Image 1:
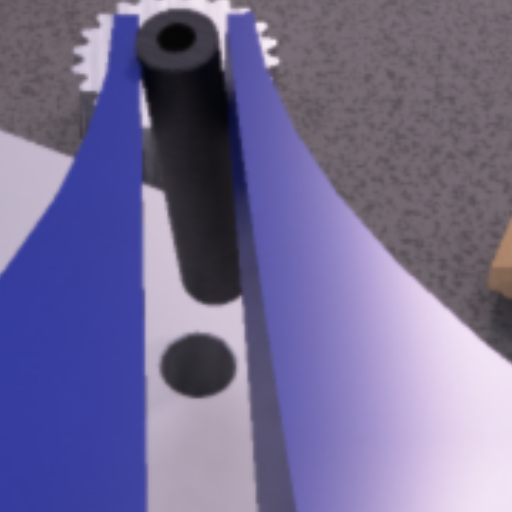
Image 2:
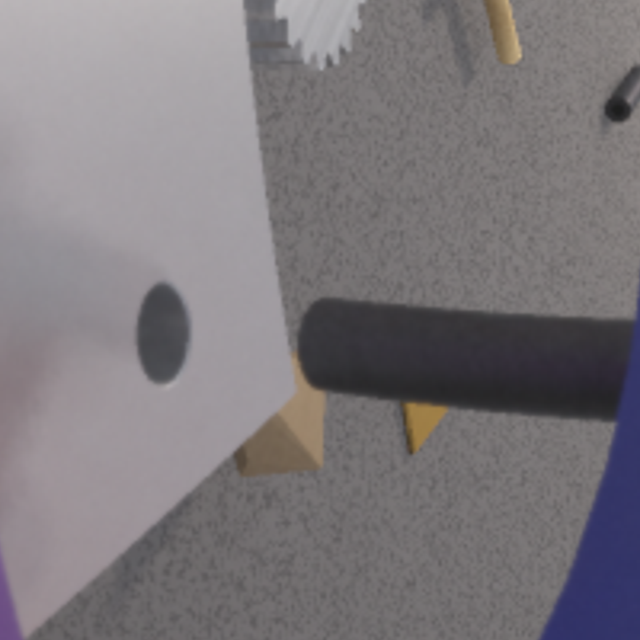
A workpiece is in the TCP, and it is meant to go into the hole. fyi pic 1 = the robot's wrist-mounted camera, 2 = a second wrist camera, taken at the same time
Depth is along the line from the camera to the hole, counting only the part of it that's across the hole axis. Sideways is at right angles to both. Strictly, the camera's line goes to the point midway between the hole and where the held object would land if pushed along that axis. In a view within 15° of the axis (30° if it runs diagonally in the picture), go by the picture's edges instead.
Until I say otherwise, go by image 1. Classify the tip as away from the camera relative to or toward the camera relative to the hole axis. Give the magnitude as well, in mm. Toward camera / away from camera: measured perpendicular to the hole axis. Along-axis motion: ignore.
away, 3 mm

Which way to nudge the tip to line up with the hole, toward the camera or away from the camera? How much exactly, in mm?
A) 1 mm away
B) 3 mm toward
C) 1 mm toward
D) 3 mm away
B

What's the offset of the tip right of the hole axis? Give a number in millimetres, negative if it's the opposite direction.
3

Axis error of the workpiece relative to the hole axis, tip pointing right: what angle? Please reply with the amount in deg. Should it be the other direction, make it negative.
4

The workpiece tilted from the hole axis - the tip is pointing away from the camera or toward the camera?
away

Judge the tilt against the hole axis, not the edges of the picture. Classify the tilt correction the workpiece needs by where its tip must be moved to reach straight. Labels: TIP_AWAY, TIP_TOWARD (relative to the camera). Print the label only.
TIP_TOWARD
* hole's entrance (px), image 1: [198, 364]
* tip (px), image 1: [215, 274]
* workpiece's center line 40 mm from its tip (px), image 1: [182, 76]
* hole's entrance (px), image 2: [165, 334]
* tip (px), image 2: [324, 344]
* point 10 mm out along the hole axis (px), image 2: [259, 343]
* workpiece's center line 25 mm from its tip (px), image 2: [575, 368]
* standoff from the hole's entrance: 15 mm
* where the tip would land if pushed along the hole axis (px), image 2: [185, 333]
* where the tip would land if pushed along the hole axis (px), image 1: [218, 347]
